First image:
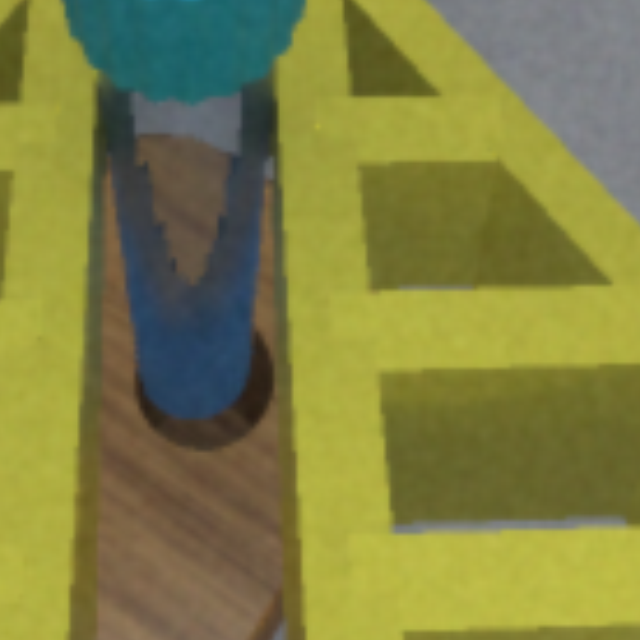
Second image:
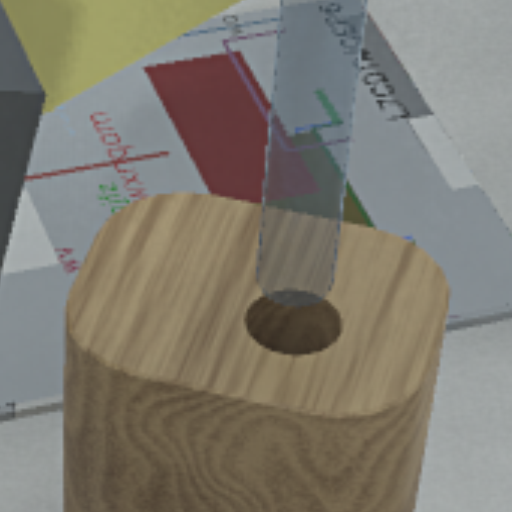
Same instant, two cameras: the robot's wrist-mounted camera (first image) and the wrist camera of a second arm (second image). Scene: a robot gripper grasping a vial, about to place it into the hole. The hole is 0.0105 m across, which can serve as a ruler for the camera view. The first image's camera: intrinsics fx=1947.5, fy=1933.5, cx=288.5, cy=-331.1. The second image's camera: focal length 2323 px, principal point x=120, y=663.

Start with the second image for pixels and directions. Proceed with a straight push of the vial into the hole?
Yes. It's lined up and straight, so slide it straight in.
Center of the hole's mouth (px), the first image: x=204, y=376
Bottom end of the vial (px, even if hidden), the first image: x=193, y=362
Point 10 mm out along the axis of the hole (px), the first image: x=203, y=345
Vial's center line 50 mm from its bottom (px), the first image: x=188, y=140
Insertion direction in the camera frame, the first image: [-0.04, 0.53, 0.85]
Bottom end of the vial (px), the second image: x=294, y=283
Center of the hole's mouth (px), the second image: x=293, y=322
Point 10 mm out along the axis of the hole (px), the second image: x=301, y=248
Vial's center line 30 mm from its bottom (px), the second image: x=319, y=40
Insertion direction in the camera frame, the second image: [-0.02, 0.65, 0.76]
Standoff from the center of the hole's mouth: 4.7 mm
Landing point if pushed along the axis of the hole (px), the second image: x=290, y=317
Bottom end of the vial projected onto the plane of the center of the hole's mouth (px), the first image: x=194, y=377
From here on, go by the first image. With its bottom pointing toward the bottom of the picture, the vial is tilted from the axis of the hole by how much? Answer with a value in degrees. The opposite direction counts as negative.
0
